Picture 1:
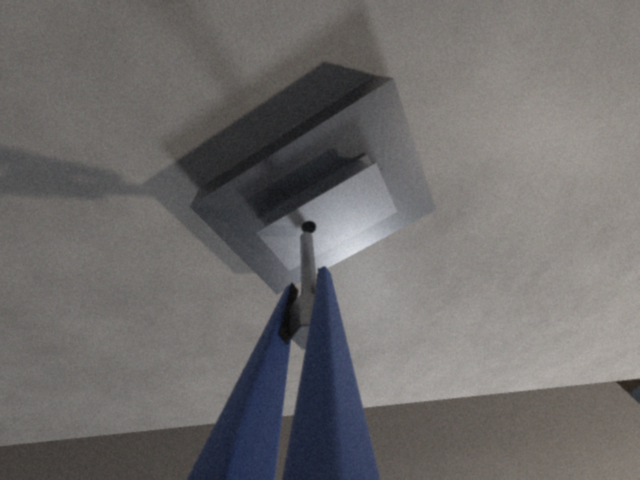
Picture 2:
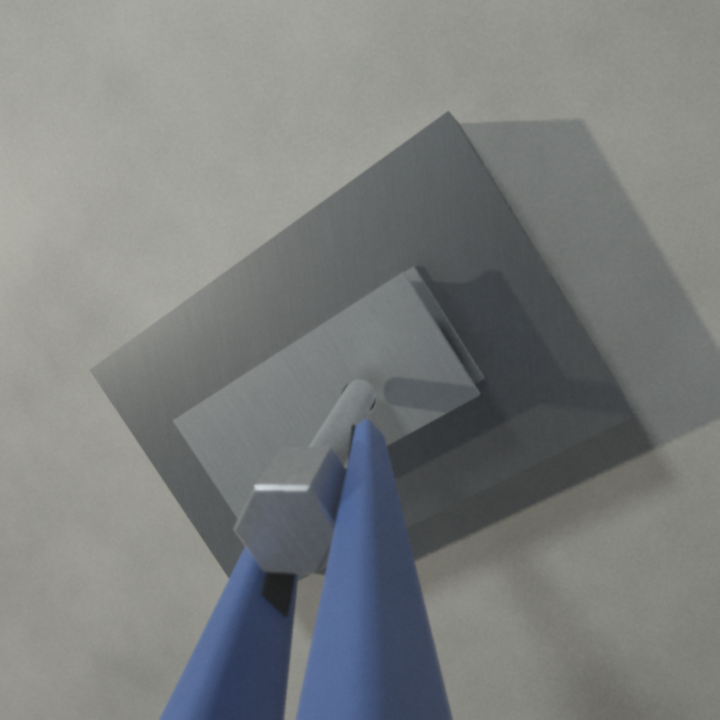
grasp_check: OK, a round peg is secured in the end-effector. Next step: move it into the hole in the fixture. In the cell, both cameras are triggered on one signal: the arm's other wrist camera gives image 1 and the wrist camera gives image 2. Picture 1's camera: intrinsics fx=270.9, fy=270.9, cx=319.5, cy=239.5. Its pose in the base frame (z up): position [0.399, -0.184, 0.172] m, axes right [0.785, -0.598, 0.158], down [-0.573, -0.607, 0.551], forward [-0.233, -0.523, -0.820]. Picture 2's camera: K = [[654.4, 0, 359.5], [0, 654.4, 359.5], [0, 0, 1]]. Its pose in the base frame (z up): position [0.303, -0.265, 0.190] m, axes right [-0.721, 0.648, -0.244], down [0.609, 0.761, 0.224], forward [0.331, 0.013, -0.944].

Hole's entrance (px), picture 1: (308, 227)
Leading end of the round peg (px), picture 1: (306, 237)
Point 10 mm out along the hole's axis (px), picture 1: (311, 237)
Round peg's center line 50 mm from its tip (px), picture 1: (310, 304)
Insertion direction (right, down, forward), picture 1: [-0.16, -0.55, 0.82]
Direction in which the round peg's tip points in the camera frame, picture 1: [-0.07, -0.54, 0.84]
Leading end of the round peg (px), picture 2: (360, 394)
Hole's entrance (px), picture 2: (358, 398)
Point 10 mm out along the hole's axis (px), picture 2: (347, 410)
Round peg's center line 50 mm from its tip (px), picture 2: (311, 484)
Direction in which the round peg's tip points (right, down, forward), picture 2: [0.16, -0.24, 0.96]
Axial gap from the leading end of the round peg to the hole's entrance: 0.60 cm
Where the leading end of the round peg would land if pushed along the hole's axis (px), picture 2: (366, 387)
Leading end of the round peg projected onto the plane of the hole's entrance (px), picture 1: (305, 232)
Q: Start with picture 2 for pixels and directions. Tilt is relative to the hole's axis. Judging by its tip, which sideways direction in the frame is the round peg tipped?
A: Left
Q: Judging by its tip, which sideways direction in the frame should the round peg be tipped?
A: Right
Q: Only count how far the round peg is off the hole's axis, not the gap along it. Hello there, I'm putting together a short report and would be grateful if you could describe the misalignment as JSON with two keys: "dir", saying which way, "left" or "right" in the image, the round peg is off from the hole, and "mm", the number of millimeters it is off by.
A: {"dir": "right", "mm": 1.9}
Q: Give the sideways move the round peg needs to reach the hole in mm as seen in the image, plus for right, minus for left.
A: -1.9 mm
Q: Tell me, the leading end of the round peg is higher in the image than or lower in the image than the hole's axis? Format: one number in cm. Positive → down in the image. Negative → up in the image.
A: -0.29
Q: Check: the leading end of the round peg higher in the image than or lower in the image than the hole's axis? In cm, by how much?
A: Higher, 0.29 cm
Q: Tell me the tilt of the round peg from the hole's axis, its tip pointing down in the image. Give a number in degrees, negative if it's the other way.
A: -0.7
